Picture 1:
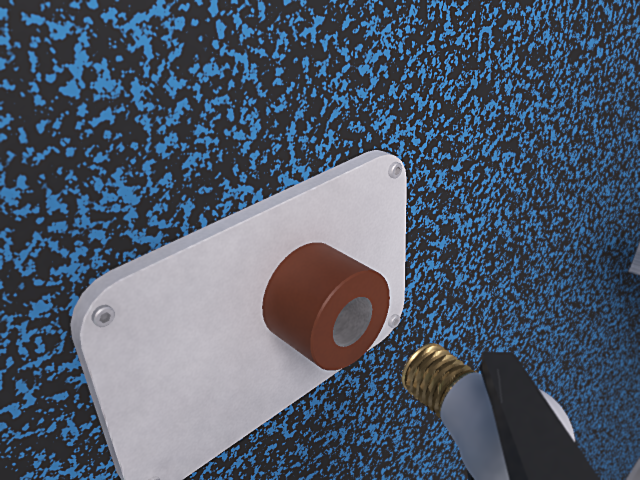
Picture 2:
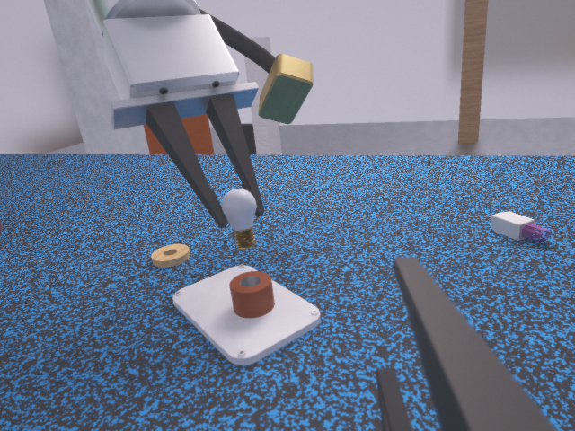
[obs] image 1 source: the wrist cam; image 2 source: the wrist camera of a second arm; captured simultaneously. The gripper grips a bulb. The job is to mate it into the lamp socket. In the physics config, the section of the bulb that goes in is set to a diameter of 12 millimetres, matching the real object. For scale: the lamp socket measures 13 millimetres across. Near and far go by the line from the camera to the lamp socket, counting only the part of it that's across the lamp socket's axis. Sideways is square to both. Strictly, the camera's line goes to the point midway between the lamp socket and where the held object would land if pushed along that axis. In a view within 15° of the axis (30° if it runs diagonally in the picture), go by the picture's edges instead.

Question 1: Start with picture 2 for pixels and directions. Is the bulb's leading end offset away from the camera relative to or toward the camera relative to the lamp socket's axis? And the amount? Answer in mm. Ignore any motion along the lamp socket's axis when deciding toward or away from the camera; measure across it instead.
3 mm away

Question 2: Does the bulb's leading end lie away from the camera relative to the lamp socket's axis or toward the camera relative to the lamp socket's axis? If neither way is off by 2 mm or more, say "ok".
away

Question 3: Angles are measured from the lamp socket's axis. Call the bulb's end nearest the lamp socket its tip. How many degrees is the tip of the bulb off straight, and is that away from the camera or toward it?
7°, toward the camera

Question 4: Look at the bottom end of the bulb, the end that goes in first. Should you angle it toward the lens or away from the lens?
away

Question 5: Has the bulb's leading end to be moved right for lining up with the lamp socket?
no

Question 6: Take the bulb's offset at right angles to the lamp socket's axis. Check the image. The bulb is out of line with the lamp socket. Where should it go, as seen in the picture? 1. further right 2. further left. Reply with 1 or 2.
2
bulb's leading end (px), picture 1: (421, 366)
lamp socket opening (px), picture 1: (353, 321)
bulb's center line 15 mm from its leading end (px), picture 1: (474, 407)
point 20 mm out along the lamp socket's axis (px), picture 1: (418, 363)
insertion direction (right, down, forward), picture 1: [-0.67, -0.37, 0.64]
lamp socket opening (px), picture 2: (250, 281)
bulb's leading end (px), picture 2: (246, 246)
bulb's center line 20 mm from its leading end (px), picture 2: (240, 214)
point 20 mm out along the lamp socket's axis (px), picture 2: (246, 252)
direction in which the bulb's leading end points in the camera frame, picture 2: [0.16, 0.95, 0.26]
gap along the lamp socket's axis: 23 mm
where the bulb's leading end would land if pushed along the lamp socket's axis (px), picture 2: (251, 278)
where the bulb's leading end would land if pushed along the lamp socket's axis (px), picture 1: (346, 318)

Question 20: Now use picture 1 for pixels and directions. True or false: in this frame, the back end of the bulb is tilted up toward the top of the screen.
False

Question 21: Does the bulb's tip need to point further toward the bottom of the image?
Yes
